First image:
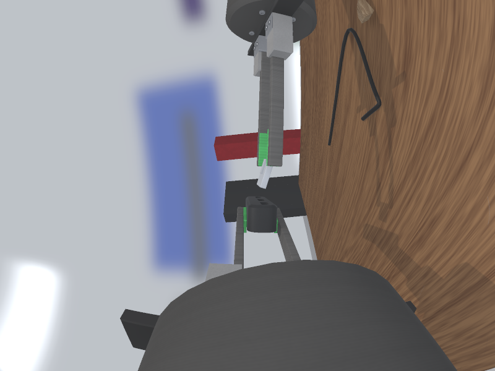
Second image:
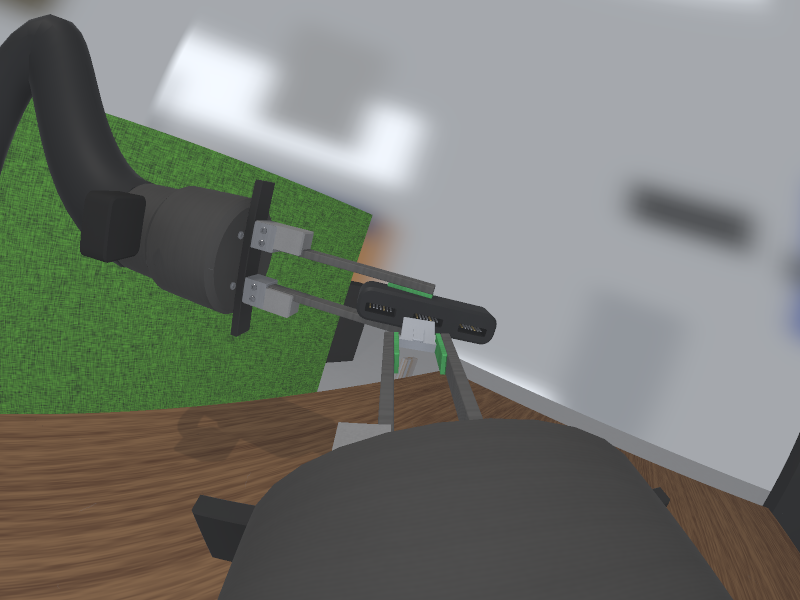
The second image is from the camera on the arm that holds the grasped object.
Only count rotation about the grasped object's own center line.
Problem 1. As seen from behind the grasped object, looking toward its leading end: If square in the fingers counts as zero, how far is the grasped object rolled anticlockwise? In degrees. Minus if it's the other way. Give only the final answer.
-6

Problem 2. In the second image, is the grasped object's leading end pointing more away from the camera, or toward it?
away
